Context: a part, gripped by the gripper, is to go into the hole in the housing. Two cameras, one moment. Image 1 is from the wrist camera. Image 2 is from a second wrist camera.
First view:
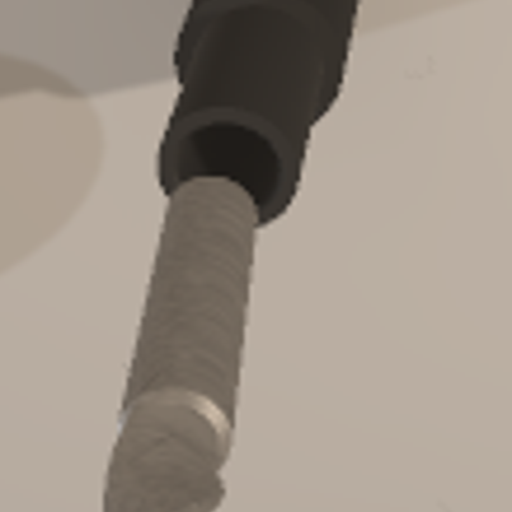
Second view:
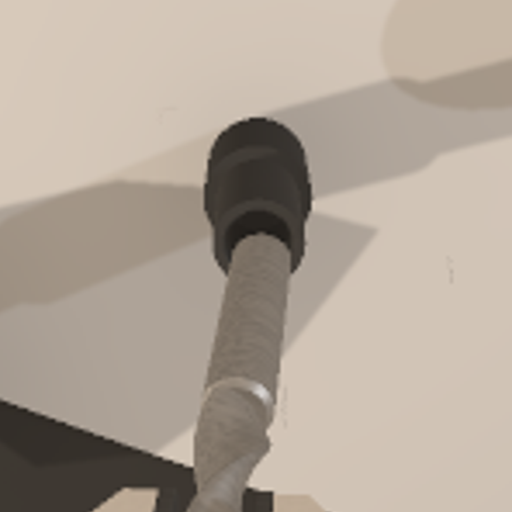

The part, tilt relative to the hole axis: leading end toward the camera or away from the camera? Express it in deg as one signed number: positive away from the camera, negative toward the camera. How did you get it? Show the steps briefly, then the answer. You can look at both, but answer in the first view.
If it were straight, the part would be seen about 32° from end-on
It's seen about 25° from end-on
Its tail end leans 32 - 25 = 7° toward the camera, so its leading end points away from the camera
Final answer: 7

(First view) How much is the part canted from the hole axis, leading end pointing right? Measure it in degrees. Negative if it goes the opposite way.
-3
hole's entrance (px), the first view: x=227, y=171
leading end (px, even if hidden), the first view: x=212, y=213
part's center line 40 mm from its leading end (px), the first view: x=168, y=473
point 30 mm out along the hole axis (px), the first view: x=169, y=370
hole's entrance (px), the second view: x=259, y=244
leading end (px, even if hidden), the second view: x=262, y=258
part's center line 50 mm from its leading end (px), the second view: x=224, y=492
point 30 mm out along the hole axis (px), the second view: x=261, y=331
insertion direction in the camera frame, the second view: [-0.06, -0.34, 0.94]
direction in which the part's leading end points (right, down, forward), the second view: [0.02, -0.44, 0.90]
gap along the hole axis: 6.8 mm
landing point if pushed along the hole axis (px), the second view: x=261, y=241
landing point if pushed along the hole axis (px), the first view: x=223, y=174
